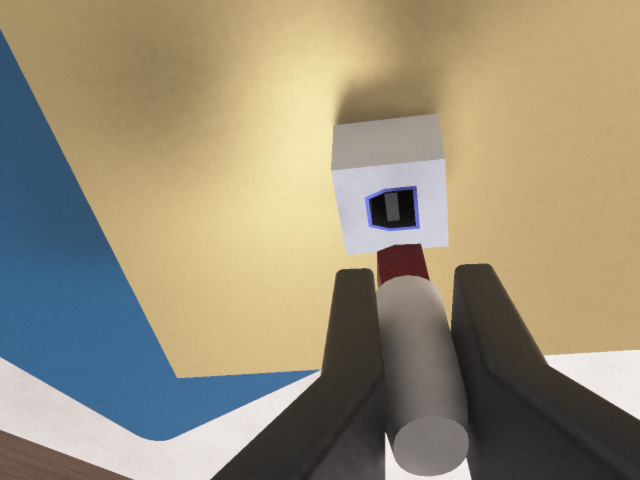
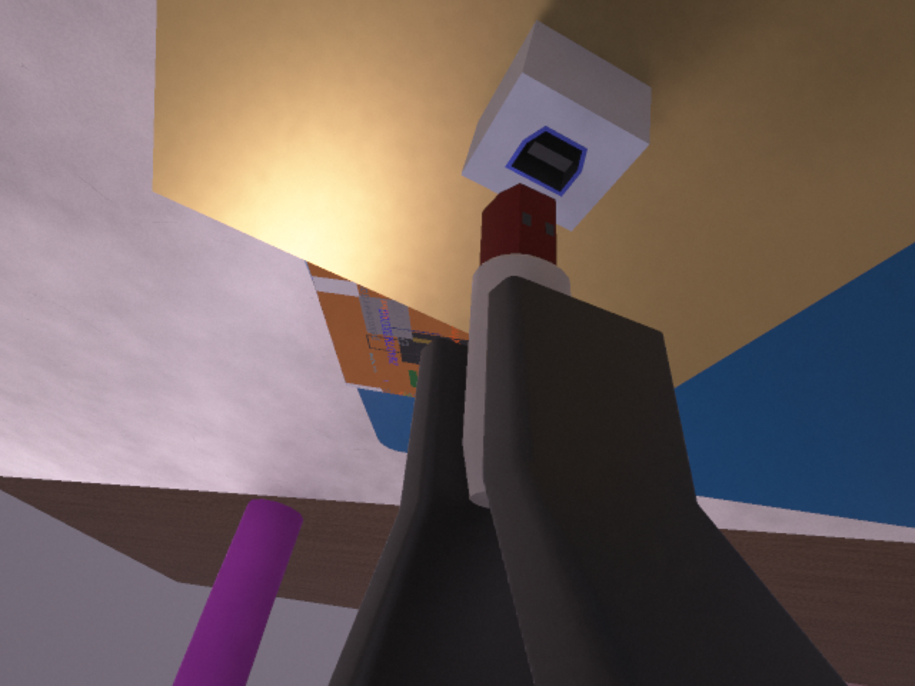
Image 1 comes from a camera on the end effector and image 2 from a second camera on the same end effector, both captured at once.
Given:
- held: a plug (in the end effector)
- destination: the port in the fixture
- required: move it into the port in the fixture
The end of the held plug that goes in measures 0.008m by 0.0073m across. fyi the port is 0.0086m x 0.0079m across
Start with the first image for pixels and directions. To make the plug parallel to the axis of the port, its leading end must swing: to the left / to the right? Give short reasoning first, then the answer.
Leading end at (398, 263)
30 mm back along its center line: (420, 390)
If it were straight, that would be at (408, 419)
The difference has a component of 14.1 px to the right
At about 7.63 px/mm, that's 14.1 / 7.63 = 1.8 mm
Its rear end leans asin(1.8 / 30) = 3° that way, so its leading end points to the left
Answer: Right
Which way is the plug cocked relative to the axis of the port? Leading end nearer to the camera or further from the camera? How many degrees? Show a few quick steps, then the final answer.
Leading end at (398, 263)
30 mm back along its center line: (420, 390)
If it were straight, that would be at (408, 419)
The difference has a component of 24.8 px nearer to the camera
At about 4.33 px/mm, that's 24.8 / 4.33 = 5.7 mm
Its rear end leans asin(5.7 / 30) = 11° that way, so its leading end points further from the camera
Answer: 11 degrees further
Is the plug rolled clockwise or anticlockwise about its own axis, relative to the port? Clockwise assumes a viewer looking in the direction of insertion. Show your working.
Across its leading end, its midline runs from (376, 264) to (420, 263)
Matched to the port, that would run from (376, 266) to (420, 261)
So it's rolled about 6° clockwise
Answer: Clockwise
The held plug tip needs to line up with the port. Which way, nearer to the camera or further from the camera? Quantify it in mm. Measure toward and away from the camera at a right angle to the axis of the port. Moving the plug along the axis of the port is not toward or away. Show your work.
The first image: leading end at (398, 263), port at (392, 210)
The second image: leading end at (522, 205), port at (549, 160)
Let g be the gap along the axis, d the offset away from the first image's camera, and s the offset to the right in the first image
s ≈ 0.5 mm
In the first image it looks 9.1 mm out along the axis: 0.64 g + 0.77 d = 9.1
In the second image it looks 6.2 mm out along the axis: 0.59 g - 0.33 d + 0.73 s = 6.2
Solving: g = 11.3 mm, d = 2.5 mm
Answer: 2.5 mm nearer
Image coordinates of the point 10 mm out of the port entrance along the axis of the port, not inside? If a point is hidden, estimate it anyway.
(394, 248)
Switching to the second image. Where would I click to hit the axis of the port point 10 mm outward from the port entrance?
(540, 205)
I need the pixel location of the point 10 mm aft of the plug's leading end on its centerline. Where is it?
(521, 266)
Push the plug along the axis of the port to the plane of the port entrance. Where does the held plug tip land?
(533, 154)
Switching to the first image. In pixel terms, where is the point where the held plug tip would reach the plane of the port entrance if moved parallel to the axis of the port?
(395, 220)
